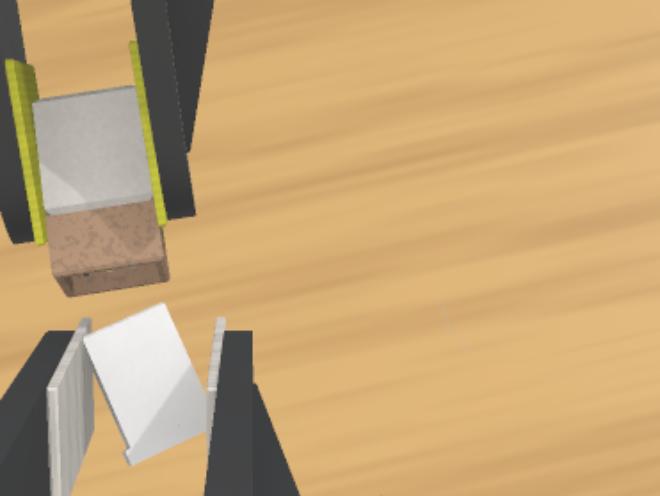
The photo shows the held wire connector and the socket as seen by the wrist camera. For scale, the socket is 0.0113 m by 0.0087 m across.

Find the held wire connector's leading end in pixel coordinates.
(121, 322)

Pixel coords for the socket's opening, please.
(113, 279)

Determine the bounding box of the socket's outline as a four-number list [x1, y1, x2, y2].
[63, 262, 160, 295]

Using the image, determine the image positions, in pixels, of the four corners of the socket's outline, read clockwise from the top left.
(63, 277), (154, 262), (160, 281), (74, 295)

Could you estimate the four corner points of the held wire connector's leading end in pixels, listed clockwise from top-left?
(81, 337), (163, 301), (158, 309), (80, 343)

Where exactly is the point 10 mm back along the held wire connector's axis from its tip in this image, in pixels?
(153, 394)

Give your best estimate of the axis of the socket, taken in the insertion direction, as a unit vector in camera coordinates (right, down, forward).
[-0.16, -0.94, 0.31]

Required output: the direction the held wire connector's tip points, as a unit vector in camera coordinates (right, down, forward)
[-0.42, -0.90, 0.12]

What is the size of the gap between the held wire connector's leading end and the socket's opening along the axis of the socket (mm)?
5 mm

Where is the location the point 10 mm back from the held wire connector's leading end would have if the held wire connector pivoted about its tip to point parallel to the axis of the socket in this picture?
(131, 399)

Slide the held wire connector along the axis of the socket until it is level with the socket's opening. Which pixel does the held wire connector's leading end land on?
(116, 287)

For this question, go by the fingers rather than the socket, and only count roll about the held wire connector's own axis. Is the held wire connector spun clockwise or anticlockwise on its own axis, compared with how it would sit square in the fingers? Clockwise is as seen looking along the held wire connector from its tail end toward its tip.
Clockwise

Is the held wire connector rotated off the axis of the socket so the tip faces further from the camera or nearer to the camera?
Nearer

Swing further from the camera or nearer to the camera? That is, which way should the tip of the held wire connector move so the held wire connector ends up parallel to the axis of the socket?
Further

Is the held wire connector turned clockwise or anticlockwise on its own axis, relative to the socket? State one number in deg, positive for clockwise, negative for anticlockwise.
7

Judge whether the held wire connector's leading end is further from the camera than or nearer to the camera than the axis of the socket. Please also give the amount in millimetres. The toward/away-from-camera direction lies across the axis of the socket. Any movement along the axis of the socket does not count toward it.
Further, 4 mm

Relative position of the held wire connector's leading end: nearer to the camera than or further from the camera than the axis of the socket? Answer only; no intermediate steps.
Further

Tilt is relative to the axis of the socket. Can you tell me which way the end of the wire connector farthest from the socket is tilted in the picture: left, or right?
Right
